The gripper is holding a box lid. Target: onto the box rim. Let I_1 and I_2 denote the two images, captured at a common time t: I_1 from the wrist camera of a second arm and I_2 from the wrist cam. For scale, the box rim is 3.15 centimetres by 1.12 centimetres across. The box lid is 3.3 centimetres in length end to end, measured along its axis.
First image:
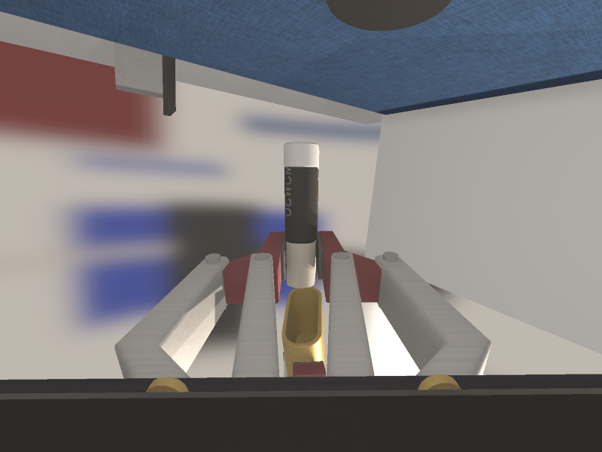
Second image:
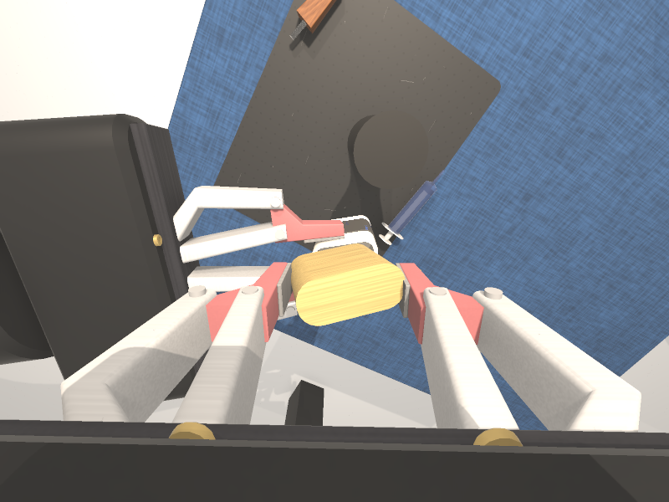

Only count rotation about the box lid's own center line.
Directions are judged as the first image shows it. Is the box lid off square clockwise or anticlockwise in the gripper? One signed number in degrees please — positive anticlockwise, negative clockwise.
-9
